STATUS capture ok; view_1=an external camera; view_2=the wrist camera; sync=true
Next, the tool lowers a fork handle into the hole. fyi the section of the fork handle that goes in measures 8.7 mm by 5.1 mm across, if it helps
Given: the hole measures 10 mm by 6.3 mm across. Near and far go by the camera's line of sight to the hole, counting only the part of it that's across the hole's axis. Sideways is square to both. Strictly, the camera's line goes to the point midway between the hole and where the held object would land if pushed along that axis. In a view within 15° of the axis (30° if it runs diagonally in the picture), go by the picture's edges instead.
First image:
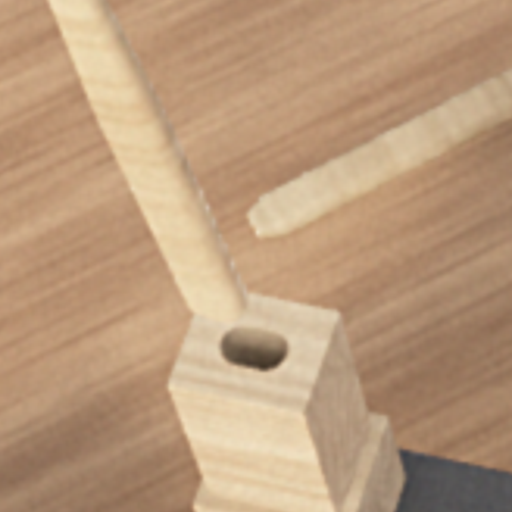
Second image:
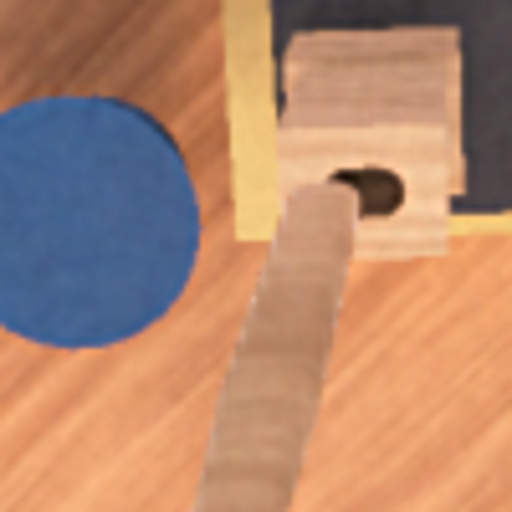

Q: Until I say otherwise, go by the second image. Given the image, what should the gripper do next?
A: Tilt the fork handle's tail end 3.0 degrees toward the top of the picture, pivoting on its leading end. Shift the fork handle 4 mm to the right and 1 mm toward the bottom of the picture. Then guide it straight in.
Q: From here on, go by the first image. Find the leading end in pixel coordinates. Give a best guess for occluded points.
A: (223, 311)
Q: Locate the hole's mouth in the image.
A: (254, 348)
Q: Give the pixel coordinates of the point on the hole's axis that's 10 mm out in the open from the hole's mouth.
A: (242, 314)
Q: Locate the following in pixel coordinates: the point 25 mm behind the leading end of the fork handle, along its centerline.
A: (185, 229)
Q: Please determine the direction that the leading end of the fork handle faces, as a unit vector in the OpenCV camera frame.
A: [0.06, 0.55, 0.84]
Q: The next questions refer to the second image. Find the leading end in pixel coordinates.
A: (326, 195)
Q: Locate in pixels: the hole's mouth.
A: (363, 193)
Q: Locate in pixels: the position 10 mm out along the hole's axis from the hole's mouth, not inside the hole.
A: (359, 215)
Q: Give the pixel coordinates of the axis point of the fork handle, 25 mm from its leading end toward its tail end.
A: (305, 269)
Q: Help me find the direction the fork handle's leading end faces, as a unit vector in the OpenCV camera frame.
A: [0.06, -0.52, 0.85]
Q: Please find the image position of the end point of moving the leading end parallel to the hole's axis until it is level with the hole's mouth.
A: (329, 181)
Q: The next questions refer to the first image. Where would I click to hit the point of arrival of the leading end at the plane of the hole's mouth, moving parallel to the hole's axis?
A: (230, 332)
